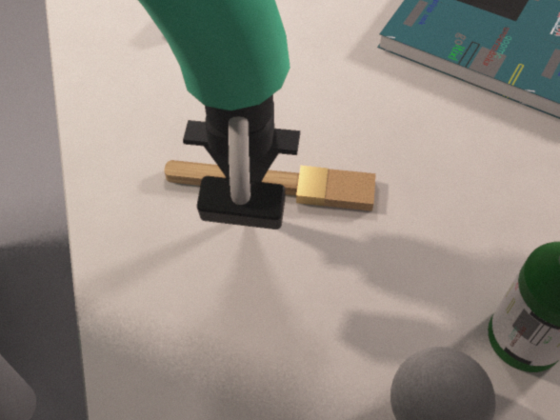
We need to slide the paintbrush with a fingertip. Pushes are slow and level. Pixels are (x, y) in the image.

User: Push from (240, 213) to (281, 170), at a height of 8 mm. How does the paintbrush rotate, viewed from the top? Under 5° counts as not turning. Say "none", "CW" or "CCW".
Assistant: CW
